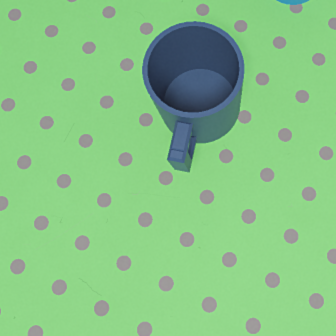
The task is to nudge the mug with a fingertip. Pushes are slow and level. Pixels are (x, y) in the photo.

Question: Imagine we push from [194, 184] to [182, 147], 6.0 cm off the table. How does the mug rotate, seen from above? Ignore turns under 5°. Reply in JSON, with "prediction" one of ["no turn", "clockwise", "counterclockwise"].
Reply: {"prediction": "clockwise"}

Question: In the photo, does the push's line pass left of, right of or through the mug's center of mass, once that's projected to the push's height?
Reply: Left of it

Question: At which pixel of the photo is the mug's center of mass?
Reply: [196, 98]
